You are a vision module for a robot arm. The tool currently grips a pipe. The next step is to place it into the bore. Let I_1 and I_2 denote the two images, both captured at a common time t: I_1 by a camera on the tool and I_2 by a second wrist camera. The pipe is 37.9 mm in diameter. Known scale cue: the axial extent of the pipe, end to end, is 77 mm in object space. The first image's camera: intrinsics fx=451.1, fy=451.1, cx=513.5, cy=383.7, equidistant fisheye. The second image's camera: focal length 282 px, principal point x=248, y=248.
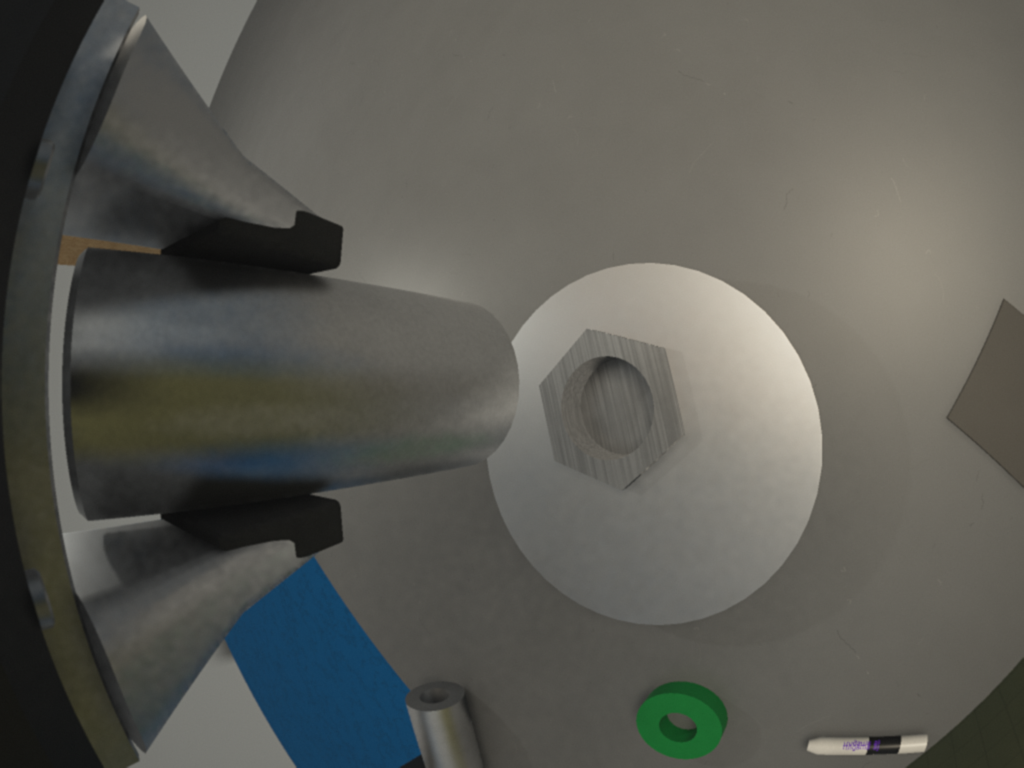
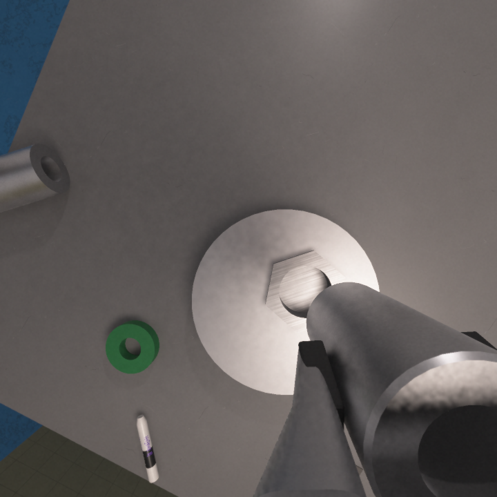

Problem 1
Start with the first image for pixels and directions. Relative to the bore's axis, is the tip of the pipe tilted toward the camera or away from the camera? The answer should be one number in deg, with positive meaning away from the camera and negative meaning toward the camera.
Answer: 0.0
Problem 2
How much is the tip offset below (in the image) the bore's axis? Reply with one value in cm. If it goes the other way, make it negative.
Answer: -0.88
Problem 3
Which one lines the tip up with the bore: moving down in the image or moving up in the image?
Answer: down
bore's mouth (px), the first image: x=605, y=408
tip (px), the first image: x=453, y=384
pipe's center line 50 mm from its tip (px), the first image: x=235, y=384
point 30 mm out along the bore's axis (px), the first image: x=562, y=412
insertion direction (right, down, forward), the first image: [0.61, 0.00, 0.79]
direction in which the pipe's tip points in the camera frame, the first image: [0.61, 0.00, 0.79]
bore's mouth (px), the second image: x=305, y=292
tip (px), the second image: x=348, y=323
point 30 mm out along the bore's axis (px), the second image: x=312, y=301
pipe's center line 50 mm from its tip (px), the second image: x=401, y=380
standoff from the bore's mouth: 7.64 cm
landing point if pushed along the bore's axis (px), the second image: x=317, y=290
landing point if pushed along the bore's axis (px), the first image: x=604, y=384
